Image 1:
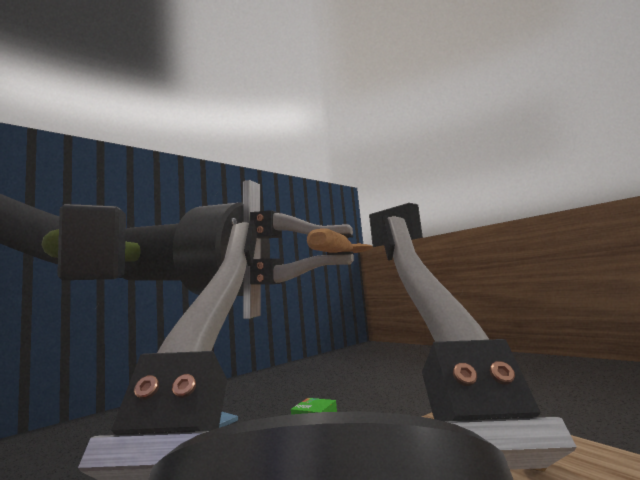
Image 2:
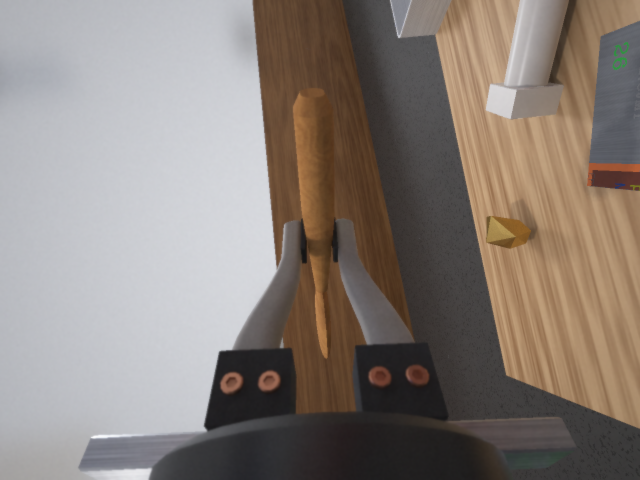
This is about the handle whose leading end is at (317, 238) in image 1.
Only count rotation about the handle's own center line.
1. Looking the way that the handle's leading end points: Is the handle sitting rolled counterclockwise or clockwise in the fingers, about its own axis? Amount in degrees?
Clockwise, 5°
